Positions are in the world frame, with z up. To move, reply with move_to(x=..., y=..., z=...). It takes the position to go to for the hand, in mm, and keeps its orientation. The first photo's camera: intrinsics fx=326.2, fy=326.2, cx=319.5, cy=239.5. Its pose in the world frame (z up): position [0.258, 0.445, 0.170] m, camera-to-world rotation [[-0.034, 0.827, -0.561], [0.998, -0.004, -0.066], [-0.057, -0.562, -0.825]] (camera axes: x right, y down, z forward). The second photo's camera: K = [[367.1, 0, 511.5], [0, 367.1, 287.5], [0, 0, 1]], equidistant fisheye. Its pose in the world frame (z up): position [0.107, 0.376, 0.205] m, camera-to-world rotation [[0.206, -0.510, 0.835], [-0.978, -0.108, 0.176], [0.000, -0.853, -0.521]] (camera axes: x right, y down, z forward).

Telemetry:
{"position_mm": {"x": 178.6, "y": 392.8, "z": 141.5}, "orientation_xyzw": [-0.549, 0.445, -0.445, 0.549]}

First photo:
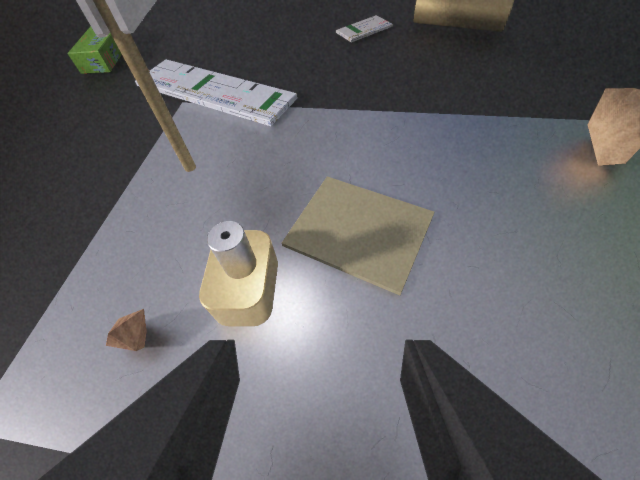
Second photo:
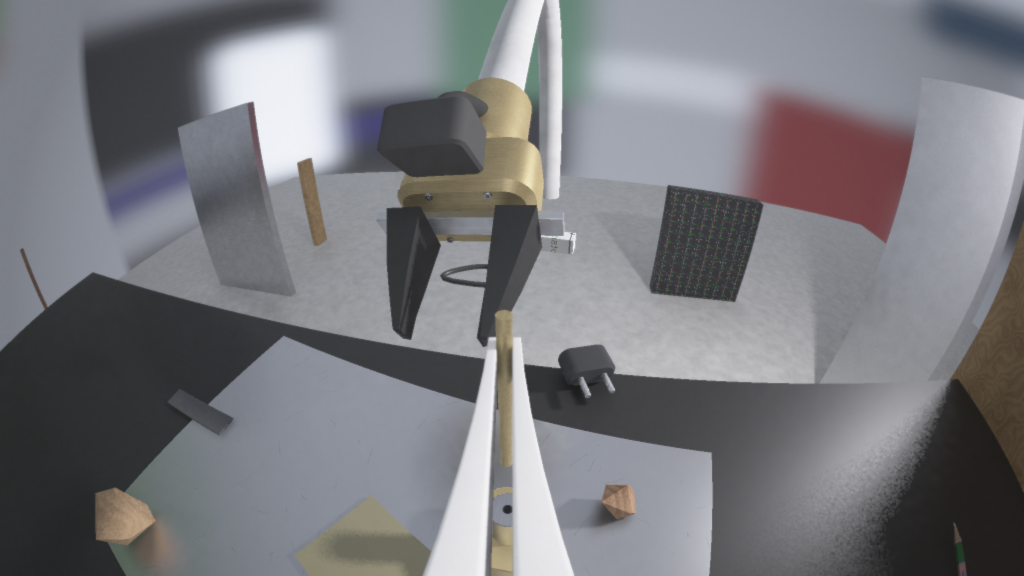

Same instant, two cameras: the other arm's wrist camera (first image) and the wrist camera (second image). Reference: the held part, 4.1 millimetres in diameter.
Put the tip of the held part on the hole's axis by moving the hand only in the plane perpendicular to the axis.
move_to(x=178.5, y=392.8, z=141.5)
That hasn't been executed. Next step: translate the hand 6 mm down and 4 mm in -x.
move_to(x=174.6, y=392.8, z=135.5)
